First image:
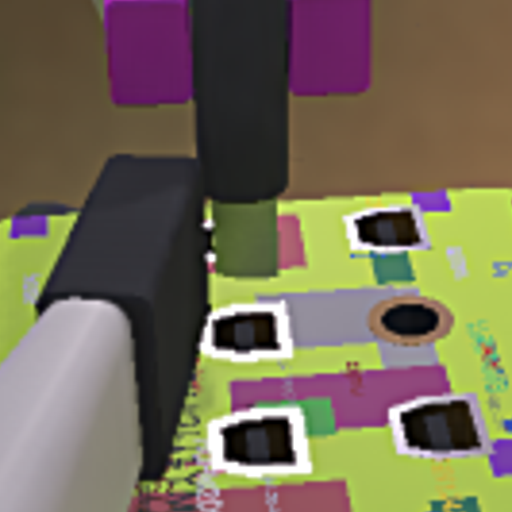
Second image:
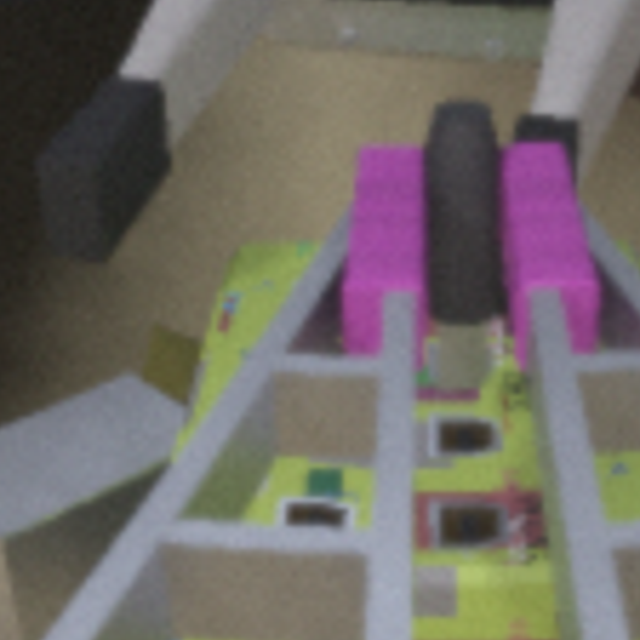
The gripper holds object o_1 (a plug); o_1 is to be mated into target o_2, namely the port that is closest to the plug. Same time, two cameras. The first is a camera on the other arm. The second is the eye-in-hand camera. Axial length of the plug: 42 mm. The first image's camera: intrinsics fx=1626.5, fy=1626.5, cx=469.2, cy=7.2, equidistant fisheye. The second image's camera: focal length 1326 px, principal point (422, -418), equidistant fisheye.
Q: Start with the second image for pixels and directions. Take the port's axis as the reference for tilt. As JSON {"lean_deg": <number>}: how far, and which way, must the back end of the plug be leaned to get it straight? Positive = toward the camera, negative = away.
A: {"lean_deg": 4}
